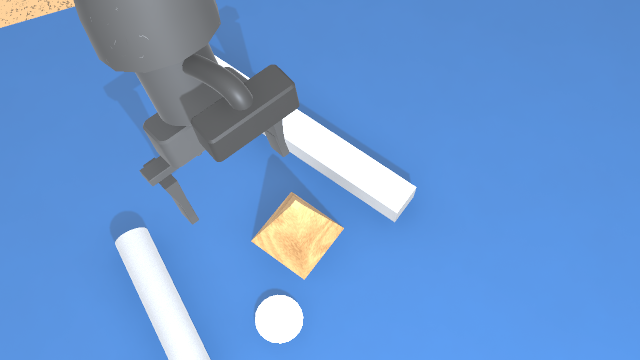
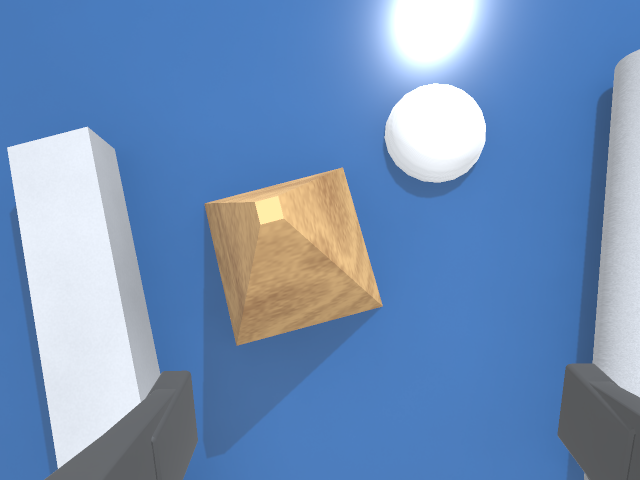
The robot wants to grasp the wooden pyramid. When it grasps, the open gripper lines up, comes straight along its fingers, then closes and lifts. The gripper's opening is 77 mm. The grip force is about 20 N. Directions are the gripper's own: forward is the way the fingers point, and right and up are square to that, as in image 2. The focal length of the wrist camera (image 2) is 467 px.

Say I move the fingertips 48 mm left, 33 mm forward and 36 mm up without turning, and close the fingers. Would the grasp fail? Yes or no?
No

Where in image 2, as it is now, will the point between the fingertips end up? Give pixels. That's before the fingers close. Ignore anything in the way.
[181, 212]

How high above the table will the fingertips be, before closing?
49 mm

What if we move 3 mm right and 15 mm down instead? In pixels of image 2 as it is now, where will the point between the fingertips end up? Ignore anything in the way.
[389, 465]

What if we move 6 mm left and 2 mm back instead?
[348, 408]

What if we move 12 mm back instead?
[383, 441]
